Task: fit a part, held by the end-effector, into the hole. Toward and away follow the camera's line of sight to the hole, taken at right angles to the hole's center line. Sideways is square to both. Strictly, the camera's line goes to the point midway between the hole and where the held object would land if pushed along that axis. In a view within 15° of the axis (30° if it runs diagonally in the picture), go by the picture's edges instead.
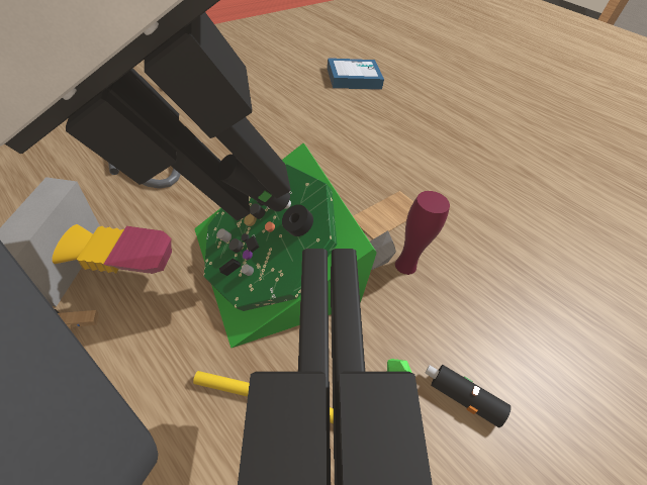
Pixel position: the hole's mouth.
(294, 217)
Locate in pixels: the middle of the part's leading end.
(287, 204)
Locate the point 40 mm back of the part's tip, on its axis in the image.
(226, 167)
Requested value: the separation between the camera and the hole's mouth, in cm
19.3 cm
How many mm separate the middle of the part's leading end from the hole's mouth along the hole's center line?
5.5 mm
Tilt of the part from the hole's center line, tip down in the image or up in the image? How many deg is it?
Up, 8 deg
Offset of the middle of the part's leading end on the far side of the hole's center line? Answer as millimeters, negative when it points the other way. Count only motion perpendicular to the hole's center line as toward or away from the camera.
4.5
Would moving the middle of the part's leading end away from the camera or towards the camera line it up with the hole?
Towards
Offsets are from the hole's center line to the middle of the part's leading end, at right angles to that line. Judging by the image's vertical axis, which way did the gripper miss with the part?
Up
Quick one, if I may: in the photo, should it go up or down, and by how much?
Down, 2.5 mm
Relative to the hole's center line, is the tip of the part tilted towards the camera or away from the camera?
Towards
